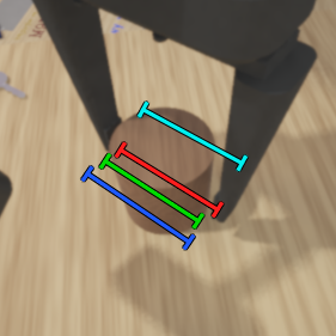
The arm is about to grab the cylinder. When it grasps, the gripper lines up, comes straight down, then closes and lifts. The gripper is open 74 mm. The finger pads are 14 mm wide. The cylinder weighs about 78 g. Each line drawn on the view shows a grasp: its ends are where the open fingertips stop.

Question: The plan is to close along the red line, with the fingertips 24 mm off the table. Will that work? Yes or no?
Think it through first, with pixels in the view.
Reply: Open fingertips: (120, 149) and (217, 209)
Way in: clear.
The fingers overlap it by 28 mm from their tips.
Width at the pads: 56 mm
Once gripped, the pads press on it head-on.
Weight: about 78 g
Center of mass: (164, 173), 1 mm horizontally from the middle of where it's gripped
The pads can hold that.
Answer: Yes
